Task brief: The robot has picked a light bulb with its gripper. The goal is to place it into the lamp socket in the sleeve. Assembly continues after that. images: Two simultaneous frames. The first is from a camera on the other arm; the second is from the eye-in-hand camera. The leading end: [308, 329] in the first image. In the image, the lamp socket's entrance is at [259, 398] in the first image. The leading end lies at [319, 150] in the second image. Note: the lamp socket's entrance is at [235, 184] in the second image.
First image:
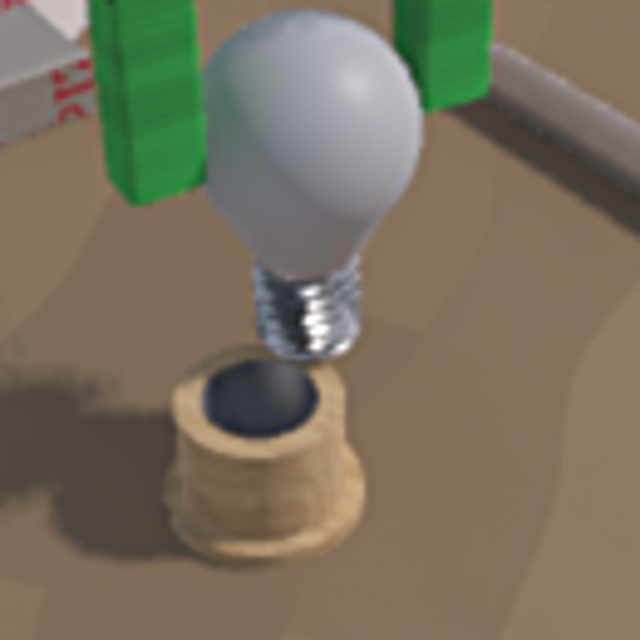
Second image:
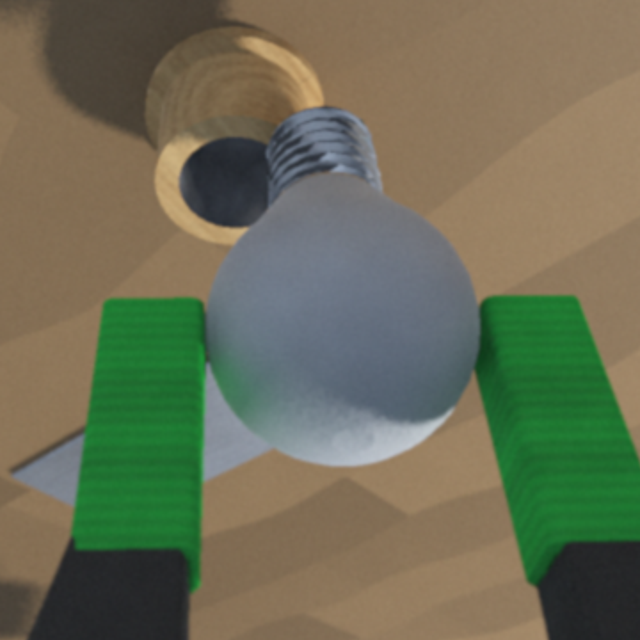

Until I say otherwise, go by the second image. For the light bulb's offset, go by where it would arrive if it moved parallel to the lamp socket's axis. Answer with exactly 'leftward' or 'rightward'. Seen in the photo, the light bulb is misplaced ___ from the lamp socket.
rightward
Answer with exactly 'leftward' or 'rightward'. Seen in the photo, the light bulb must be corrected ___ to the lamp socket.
leftward
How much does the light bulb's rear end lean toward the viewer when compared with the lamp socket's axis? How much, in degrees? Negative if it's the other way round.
0
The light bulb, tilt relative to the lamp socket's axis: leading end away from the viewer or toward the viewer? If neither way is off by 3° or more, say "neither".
neither
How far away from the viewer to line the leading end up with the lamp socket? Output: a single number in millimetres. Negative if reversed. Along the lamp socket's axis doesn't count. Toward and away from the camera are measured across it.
5.3
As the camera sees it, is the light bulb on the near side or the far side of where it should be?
the near side
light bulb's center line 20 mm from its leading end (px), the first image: [304, 182]
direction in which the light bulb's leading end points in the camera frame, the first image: [0.04, 0.74, 0.67]
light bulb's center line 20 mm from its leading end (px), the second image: [334, 278]
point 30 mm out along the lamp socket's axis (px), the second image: [236, 388]
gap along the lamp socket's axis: 1.7 mm
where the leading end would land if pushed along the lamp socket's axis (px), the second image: [318, 141]
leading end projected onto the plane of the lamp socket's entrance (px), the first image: [308, 340]
